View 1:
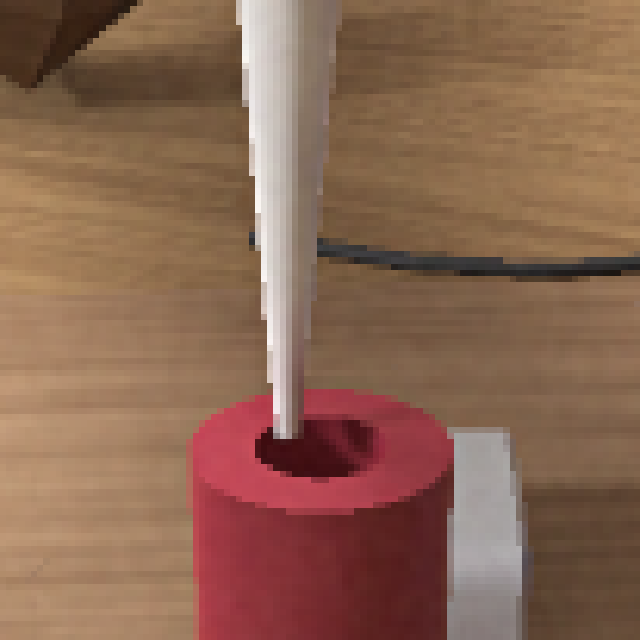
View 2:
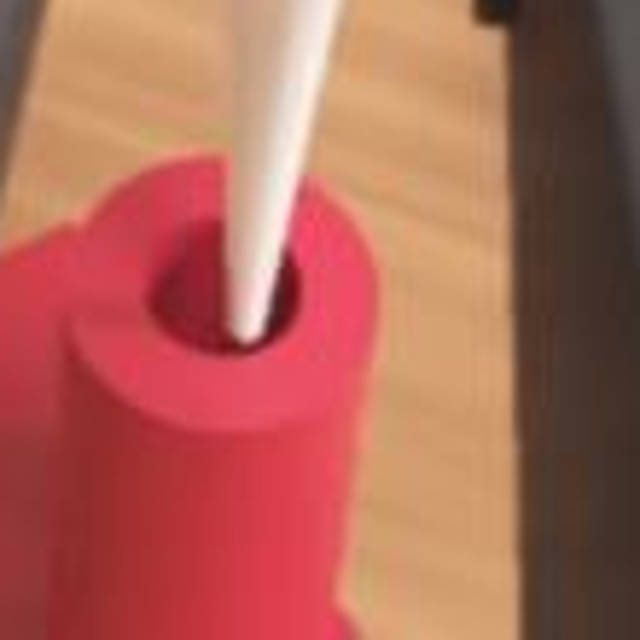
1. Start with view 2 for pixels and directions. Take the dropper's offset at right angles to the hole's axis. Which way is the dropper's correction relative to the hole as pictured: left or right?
Left
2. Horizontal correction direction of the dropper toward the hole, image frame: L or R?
L
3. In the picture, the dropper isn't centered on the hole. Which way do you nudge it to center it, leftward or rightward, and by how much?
Leftward, 1.8 mm
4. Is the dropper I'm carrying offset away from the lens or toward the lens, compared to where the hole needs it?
It's offset toward the lens.
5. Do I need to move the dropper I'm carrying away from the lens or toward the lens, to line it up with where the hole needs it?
I need to move it away from the lens.
